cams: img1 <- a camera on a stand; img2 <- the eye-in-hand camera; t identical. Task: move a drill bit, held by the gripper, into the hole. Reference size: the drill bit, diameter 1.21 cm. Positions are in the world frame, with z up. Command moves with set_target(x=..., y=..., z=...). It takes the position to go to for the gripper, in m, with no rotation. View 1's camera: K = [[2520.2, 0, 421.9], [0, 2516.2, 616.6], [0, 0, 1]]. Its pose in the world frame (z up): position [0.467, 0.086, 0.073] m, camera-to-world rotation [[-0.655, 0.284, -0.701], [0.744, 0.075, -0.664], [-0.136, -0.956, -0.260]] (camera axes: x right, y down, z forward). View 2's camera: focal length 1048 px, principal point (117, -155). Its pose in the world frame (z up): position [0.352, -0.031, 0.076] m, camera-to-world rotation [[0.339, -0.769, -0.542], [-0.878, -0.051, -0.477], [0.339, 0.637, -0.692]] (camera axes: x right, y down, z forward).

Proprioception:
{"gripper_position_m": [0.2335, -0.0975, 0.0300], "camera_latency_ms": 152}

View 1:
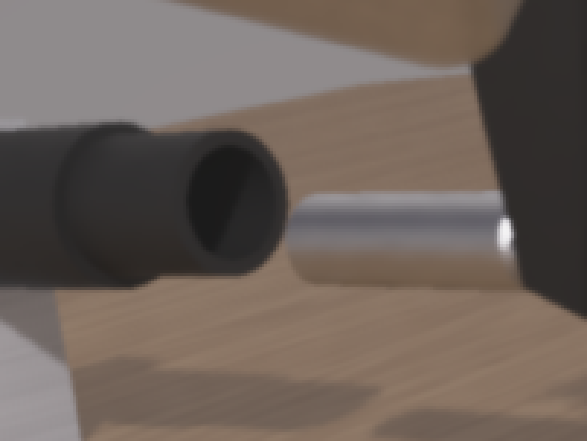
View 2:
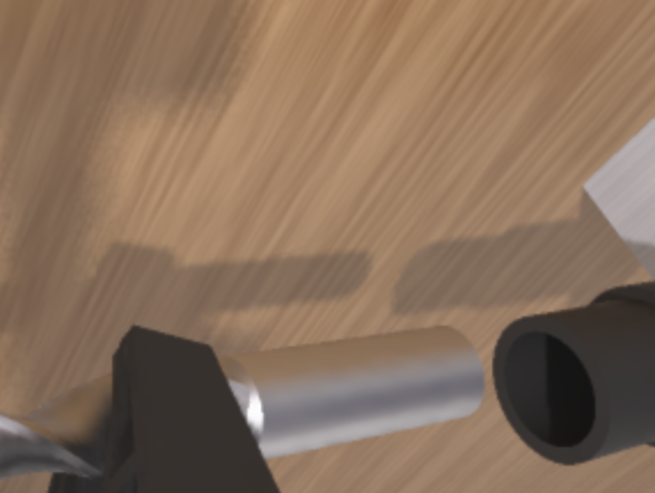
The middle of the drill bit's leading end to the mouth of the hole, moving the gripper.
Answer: set_target(x=0.2320, y=-0.1139, z=0.0353)

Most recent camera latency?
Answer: 152 ms
